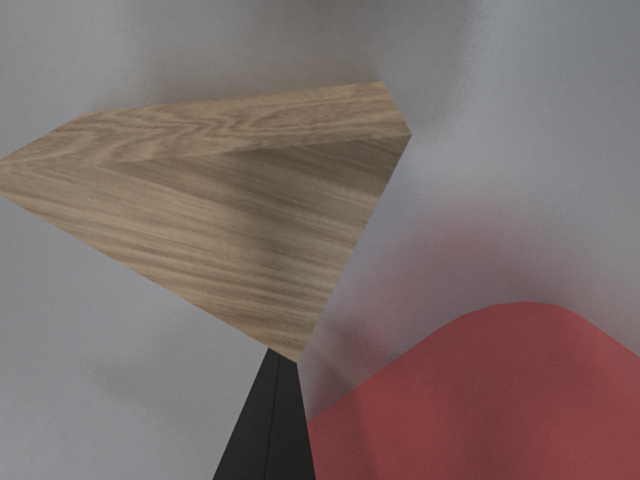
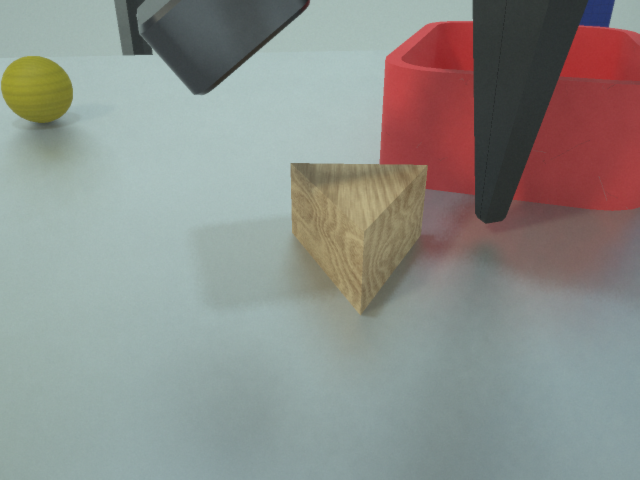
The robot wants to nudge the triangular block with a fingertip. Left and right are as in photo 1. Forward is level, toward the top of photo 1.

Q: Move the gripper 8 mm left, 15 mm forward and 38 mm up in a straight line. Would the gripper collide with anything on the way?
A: No.
